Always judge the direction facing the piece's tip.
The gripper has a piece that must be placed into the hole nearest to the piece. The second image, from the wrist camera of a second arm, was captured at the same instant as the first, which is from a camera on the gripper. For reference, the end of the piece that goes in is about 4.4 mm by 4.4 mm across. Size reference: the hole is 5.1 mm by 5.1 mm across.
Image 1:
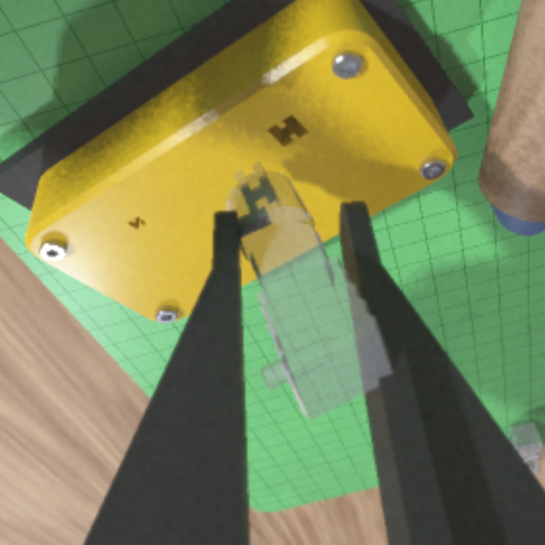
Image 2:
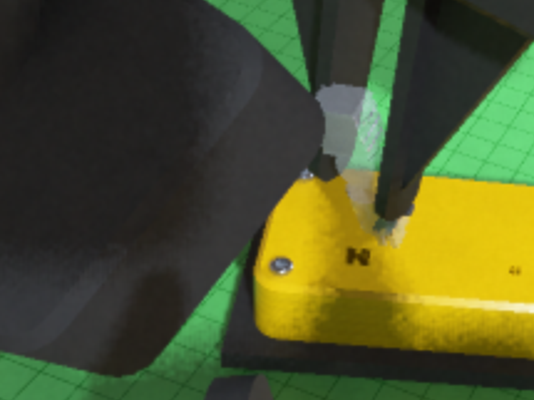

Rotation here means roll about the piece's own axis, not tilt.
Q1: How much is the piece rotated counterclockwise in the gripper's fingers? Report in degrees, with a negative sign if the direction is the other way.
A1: -16
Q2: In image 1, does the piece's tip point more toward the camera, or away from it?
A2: Away
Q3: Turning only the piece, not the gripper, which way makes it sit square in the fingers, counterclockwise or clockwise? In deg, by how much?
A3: Counterclockwise, 16 degrees
